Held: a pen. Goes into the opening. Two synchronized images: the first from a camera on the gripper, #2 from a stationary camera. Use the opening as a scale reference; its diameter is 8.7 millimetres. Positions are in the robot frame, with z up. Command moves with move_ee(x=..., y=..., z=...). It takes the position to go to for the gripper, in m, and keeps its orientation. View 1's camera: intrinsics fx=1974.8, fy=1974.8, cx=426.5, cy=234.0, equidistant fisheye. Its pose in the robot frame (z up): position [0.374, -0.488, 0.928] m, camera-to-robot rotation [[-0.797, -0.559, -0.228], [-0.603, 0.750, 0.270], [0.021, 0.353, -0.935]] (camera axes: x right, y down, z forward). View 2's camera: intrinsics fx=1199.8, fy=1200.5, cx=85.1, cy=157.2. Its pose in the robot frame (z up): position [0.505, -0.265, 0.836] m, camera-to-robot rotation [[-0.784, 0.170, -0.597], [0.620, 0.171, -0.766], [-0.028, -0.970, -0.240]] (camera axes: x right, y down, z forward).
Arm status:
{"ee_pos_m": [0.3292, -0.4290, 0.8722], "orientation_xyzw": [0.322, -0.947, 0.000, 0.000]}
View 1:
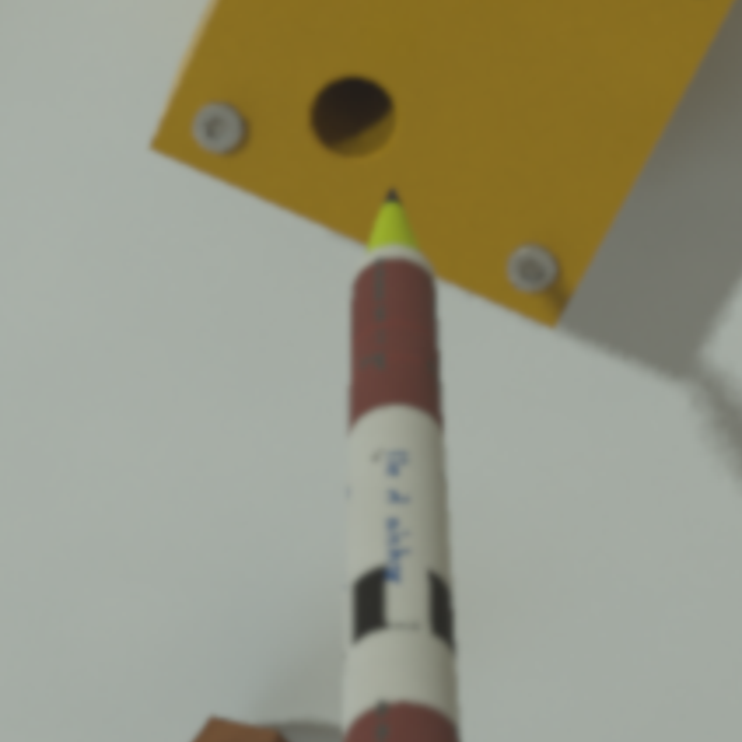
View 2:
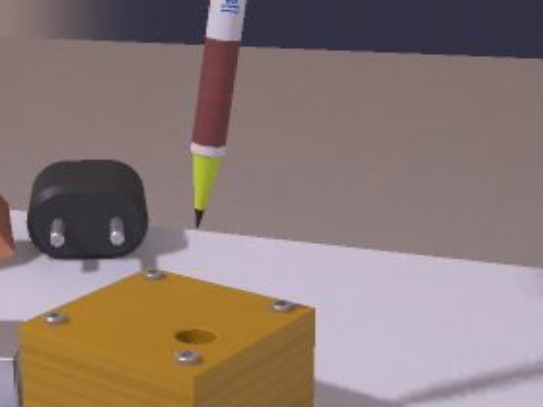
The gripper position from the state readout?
[0.3292, -0.4290, 0.8722]
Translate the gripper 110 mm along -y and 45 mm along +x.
move_ee(x=0.3742, y=-0.5390, z=0.8722)
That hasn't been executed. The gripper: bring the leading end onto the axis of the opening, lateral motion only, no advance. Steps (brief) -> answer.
Now at [0.3292, -0.4290, 0.8722]
Move by [0.0028, 0.0025, 0.0000]
x: 0.3292 + 0.0028 = 0.3320
y: -0.4290 + 0.0025 = -0.4265
z: 0.8722 + 0.0000 = 0.8722
=> move_ee(x=0.3320, y=-0.4265, z=0.8722)
